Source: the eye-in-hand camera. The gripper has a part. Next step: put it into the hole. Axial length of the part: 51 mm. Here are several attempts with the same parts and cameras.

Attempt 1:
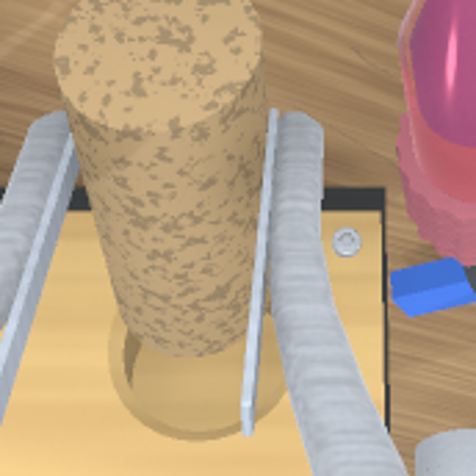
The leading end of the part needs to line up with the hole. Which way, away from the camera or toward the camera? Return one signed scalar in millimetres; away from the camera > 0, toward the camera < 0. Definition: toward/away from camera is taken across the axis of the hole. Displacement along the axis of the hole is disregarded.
0.0
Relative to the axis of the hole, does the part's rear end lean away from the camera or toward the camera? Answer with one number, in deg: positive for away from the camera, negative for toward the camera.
0
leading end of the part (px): (197, 275)
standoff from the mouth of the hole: 18.4 mm

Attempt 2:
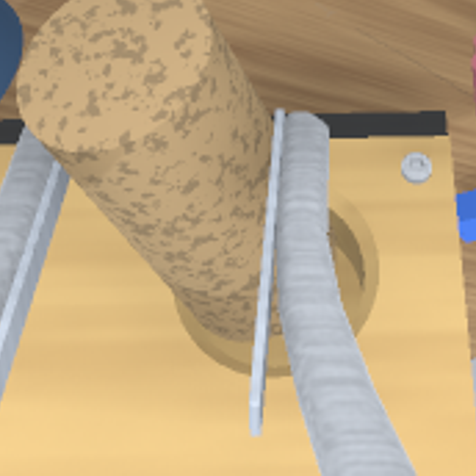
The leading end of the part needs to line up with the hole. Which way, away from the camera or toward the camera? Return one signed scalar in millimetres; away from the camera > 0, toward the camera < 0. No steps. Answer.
-0.4
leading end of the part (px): (259, 259)
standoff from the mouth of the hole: 3.0 mm

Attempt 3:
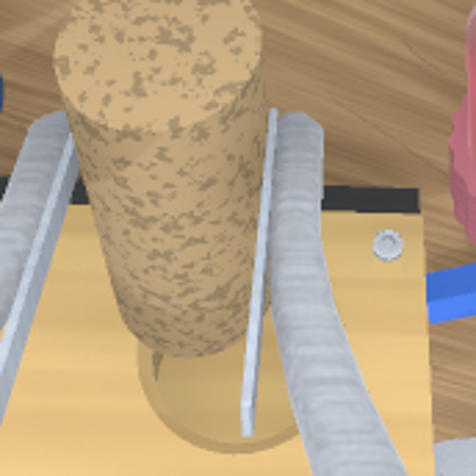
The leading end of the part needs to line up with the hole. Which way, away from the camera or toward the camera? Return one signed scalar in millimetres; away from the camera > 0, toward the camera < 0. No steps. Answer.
-5.8
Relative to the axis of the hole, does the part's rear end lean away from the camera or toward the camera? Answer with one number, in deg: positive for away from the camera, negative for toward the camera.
1
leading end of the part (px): (197, 275)
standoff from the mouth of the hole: 8.6 mm

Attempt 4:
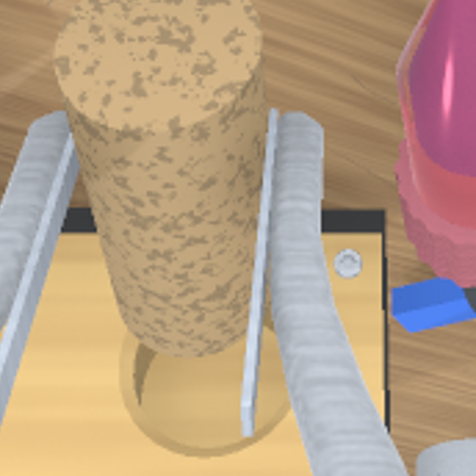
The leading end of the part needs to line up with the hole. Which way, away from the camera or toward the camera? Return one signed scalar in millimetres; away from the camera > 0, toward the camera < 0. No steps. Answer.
1.0
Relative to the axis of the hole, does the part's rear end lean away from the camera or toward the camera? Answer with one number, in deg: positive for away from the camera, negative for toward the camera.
0
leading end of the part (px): (197, 275)
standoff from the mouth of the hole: 27.2 mm

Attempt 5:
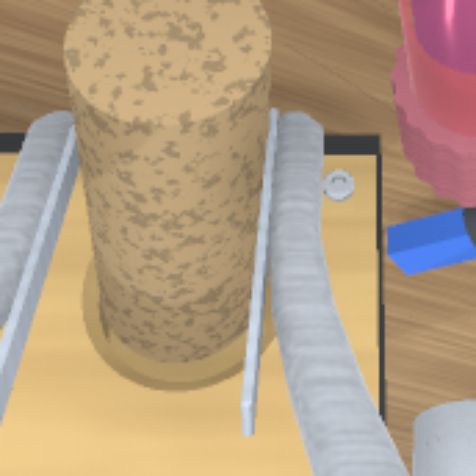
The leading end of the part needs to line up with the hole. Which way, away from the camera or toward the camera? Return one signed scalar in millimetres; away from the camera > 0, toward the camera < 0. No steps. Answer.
0.4
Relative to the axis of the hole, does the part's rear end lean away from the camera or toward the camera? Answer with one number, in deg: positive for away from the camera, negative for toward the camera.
1
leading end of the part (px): (183, 281)
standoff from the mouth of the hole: 1.5 mm

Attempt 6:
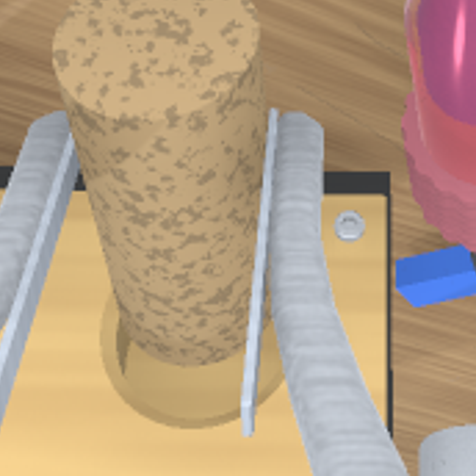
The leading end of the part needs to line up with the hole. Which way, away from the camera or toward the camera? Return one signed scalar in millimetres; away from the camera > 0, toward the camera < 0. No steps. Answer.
0.1
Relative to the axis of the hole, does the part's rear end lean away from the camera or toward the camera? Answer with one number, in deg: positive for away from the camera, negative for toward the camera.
3
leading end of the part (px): (200, 285)
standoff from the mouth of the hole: 10.6 mm

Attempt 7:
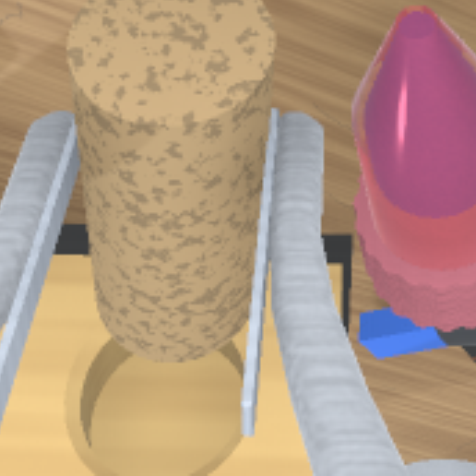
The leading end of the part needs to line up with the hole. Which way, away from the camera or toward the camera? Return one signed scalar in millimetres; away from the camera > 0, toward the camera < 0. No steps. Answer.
-1.7
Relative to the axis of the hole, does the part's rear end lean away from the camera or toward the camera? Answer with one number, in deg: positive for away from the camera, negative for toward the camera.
1
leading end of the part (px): (178, 280)
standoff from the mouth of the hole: 26.8 mm

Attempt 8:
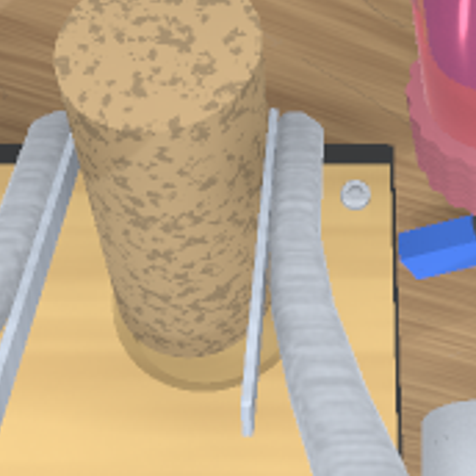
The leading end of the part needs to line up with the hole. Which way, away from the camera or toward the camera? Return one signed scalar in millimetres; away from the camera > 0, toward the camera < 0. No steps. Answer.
2.6
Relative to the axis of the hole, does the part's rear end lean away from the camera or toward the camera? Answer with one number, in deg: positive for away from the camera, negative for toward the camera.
0
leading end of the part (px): (197, 275)
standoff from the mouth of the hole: 9.6 mm
